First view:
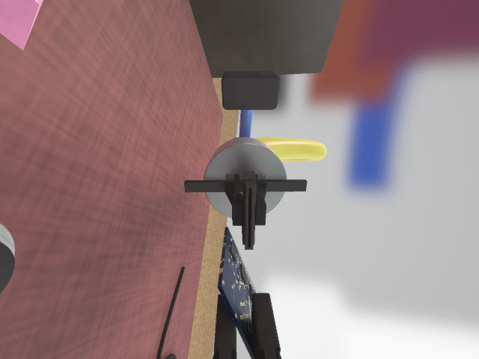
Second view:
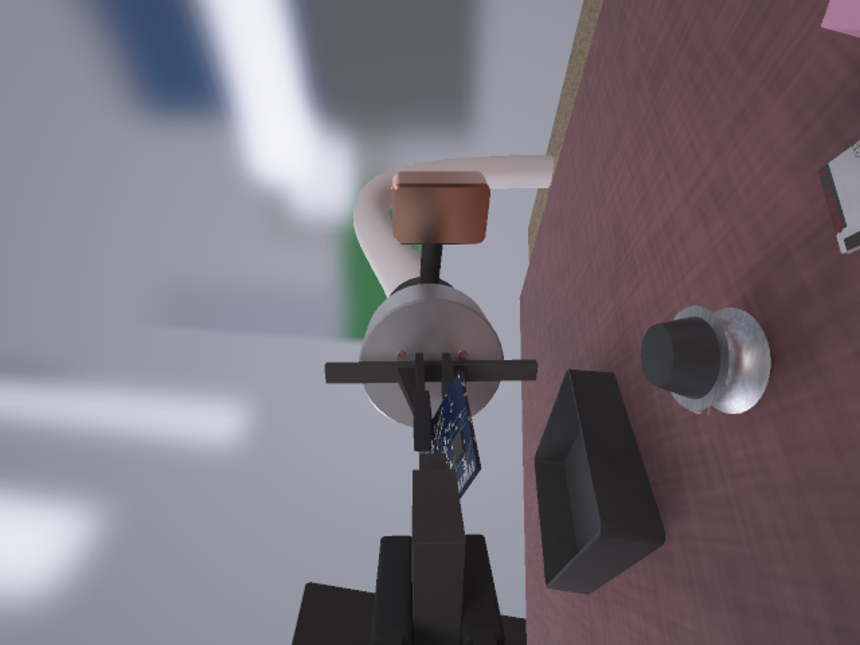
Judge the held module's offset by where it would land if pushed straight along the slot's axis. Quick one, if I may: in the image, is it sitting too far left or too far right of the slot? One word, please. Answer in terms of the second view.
right

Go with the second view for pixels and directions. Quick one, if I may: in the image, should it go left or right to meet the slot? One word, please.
left

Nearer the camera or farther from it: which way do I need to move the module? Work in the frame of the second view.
Nearer the camera.

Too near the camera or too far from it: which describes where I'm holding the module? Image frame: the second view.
Too far from it.

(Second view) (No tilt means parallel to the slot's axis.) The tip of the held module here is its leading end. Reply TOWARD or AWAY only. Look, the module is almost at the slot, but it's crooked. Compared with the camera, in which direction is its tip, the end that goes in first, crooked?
AWAY

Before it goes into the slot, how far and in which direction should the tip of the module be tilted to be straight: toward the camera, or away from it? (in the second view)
9° toward the camera

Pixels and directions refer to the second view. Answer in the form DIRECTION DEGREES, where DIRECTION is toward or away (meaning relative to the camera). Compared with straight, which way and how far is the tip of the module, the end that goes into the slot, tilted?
away 9
